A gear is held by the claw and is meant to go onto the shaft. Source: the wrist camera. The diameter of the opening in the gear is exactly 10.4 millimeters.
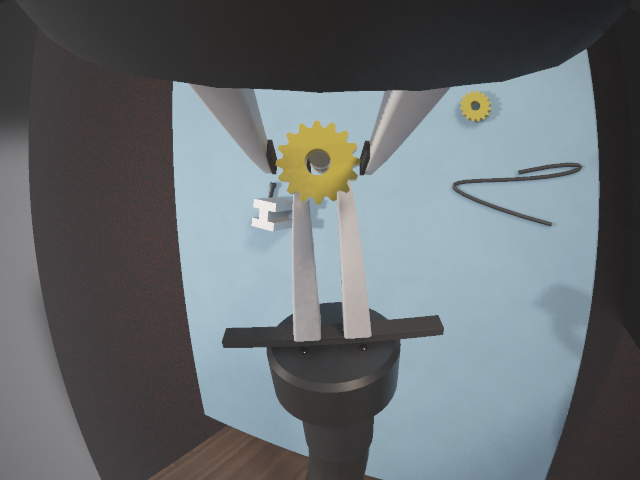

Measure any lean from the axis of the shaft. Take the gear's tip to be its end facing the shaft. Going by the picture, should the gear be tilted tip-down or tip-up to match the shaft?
tip-up
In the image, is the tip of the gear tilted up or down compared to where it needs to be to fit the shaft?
down
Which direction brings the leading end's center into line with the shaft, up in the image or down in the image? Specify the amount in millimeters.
3.7 mm up
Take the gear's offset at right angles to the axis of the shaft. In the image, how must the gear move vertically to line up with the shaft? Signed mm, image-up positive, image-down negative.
+3.7 mm
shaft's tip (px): (319, 156)
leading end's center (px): (319, 164)
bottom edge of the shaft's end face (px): (319, 167)
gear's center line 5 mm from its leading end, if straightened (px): (318, 163)
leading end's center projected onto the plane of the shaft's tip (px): (319, 165)
